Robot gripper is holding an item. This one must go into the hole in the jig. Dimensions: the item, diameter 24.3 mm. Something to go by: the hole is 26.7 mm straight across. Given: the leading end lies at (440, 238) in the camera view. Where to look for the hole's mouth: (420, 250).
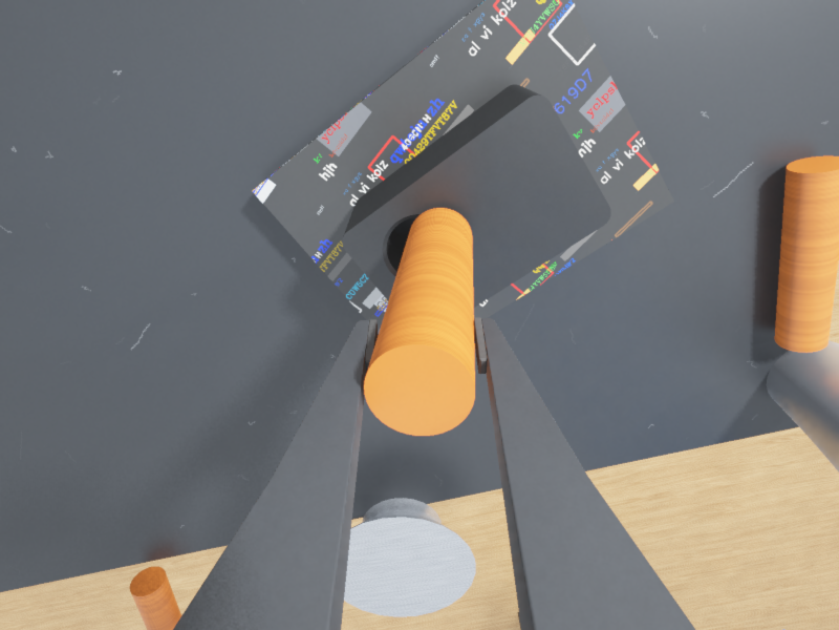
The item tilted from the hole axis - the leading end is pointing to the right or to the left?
Right
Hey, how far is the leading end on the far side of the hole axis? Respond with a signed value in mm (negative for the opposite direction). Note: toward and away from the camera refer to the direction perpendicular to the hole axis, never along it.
-5.8
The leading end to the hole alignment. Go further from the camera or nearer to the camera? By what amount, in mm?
Further, 5.8 mm
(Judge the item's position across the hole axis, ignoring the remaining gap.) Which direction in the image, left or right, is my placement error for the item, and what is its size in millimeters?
Right, 8.3 mm
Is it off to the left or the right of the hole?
right
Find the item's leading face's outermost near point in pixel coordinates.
(438, 207)
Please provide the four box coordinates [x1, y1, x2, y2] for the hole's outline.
[386, 218, 453, 281]
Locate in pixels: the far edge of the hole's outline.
(422, 281)
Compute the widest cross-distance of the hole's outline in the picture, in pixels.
67 px
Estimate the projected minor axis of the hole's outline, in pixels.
63 px
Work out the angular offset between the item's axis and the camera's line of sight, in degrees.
19.7 deg
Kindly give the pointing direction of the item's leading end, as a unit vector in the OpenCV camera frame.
[0.08, -0.47, 0.88]
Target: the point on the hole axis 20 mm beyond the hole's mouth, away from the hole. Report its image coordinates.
(420, 270)
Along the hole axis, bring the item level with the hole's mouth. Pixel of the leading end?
(440, 235)
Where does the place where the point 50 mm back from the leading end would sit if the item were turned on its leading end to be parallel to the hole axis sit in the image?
(447, 295)
